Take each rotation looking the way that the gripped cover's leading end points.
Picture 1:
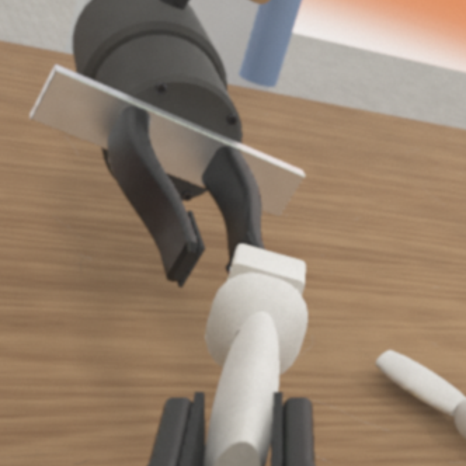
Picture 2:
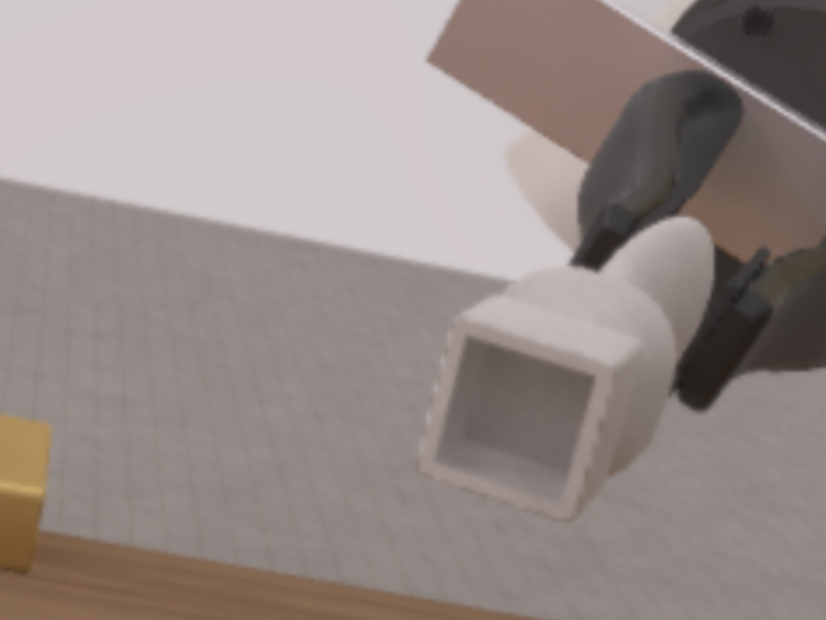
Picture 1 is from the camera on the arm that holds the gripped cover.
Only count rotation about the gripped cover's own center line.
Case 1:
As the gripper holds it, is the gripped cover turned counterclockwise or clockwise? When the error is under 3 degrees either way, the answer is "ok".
clockwise
